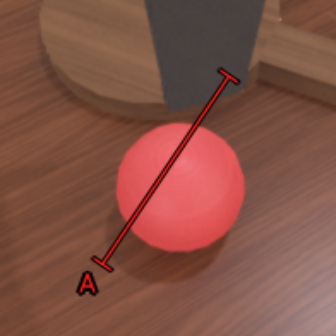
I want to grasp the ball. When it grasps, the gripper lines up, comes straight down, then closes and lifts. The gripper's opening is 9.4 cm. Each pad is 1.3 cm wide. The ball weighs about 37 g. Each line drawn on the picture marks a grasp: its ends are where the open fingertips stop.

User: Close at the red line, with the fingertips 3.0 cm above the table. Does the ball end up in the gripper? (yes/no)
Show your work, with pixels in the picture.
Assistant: Open fingertips: (102, 264) and (228, 76)
Way in: clear.
The fingers overlap it by 1.9 cm from their tips.
Width at the pads: 4.6 cm
Once gripped, the pads press on it about 15° from head-on.
Weight: about 37 g
Center of mass: (180, 187), 0.7 cm horizontally from the middle of where it's gripped
The pads can hold that.
Answer: yes
